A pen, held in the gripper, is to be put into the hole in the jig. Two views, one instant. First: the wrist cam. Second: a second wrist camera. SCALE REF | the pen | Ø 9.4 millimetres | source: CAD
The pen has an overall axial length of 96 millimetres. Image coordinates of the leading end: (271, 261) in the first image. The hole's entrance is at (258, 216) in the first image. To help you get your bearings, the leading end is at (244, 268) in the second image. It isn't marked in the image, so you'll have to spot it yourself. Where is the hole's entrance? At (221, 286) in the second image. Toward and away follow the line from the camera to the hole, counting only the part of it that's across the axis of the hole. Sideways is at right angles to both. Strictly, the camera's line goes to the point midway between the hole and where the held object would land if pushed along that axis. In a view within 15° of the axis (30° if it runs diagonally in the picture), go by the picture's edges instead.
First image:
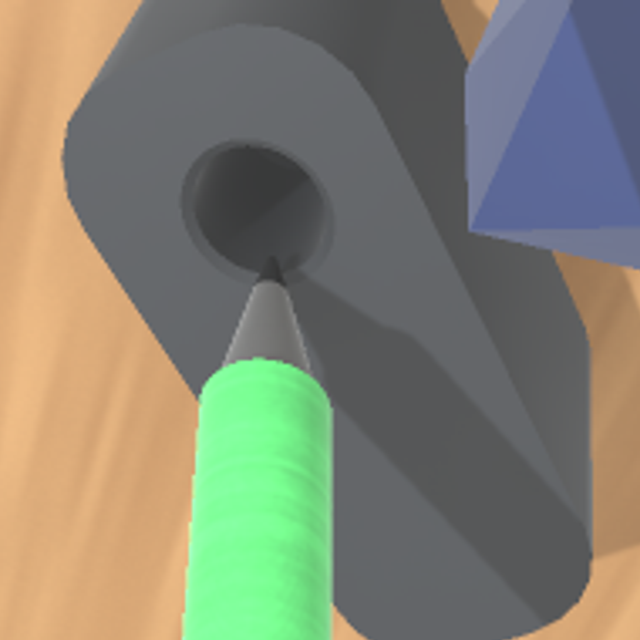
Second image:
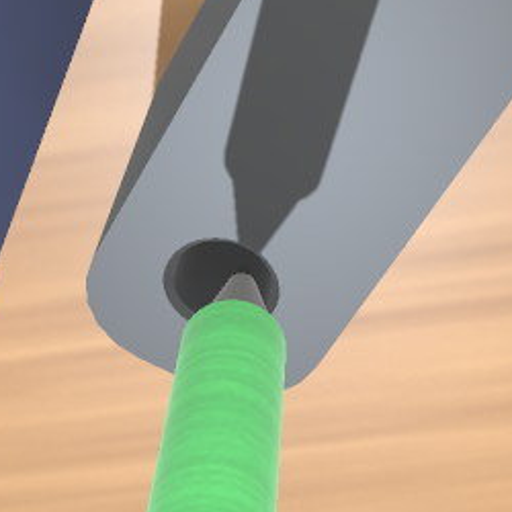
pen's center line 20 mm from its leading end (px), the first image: (265, 430)
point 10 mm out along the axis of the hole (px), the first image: (238, 274)
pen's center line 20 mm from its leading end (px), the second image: (232, 356)
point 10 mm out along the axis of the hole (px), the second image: (207, 344)
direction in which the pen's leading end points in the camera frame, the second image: [-0.12, -0.49, 0.87]
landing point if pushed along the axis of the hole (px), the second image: (244, 266)
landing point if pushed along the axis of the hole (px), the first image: (272, 259)
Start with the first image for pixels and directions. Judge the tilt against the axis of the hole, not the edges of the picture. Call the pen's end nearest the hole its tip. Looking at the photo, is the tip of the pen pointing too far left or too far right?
It's pointing too far left.
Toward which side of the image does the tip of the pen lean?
Left
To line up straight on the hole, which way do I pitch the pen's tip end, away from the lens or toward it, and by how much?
Away from the lens, 7°
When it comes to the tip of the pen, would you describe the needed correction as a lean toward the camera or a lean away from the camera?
Away
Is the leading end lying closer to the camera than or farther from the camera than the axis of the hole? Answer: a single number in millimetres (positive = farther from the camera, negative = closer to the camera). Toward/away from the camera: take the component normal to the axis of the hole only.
3.0
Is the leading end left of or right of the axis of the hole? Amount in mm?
2.0 mm right
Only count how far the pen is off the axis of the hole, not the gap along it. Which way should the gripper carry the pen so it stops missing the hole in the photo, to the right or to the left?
It should carry it to the left.
